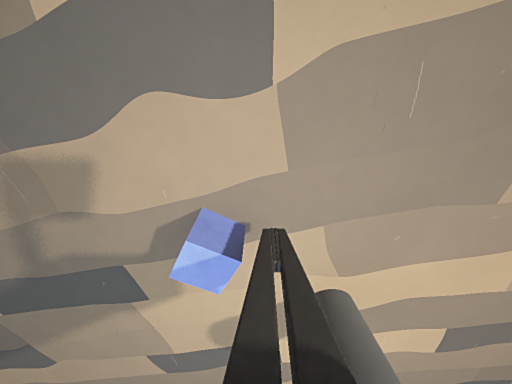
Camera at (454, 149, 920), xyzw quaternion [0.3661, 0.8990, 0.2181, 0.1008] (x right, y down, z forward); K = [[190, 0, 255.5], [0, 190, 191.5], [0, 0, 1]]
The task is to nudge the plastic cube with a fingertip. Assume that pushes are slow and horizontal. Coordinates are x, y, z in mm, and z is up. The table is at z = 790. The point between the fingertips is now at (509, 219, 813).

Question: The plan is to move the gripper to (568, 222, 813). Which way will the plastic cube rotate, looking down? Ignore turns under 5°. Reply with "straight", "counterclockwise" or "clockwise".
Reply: clockwise

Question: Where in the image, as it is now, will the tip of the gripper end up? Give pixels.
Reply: (222, 273)

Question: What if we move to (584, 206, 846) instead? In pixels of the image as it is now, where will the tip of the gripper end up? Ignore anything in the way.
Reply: (180, 313)

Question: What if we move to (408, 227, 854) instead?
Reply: (505, 167)

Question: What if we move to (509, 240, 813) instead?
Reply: (292, 248)
